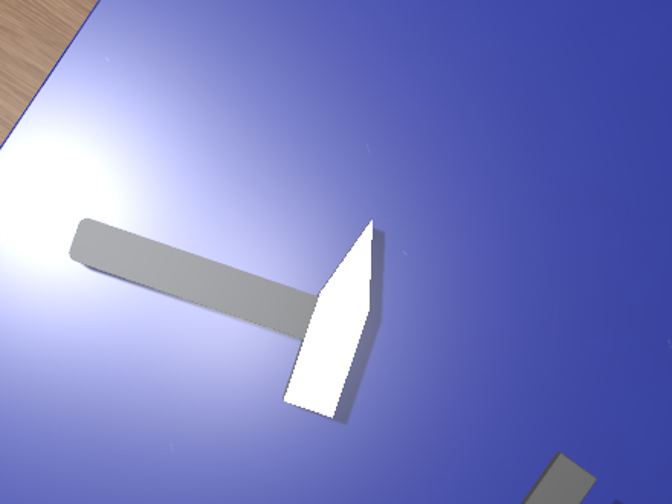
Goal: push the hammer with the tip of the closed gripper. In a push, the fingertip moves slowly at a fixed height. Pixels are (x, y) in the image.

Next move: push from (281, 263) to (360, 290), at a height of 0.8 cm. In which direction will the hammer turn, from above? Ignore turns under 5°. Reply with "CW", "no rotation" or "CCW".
CW

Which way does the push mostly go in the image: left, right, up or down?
right
